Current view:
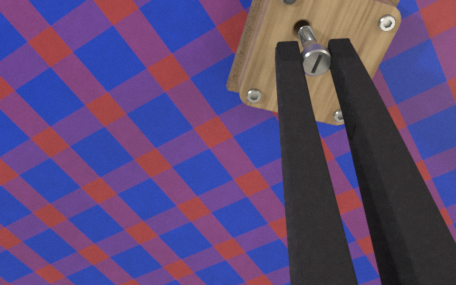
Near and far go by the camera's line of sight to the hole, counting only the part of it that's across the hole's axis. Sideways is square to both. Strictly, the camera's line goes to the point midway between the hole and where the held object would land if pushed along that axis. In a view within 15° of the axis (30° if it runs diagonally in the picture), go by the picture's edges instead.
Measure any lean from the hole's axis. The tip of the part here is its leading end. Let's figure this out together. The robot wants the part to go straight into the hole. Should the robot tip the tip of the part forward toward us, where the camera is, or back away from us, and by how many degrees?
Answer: Back away from us, 4 degrees.
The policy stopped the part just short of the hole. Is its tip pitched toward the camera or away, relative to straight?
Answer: Its tip is pitched toward the camera.
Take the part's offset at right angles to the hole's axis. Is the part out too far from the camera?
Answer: Yes
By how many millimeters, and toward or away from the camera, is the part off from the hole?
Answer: 1.0 mm away from the camera.
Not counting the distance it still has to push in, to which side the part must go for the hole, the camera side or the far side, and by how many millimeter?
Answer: To the camera side, 1.0 mm.
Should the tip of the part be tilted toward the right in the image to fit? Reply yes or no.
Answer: no
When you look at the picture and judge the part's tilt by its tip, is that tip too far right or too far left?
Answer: The tip is too far right.
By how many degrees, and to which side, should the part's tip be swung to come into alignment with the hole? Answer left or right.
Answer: 3 degrees, left
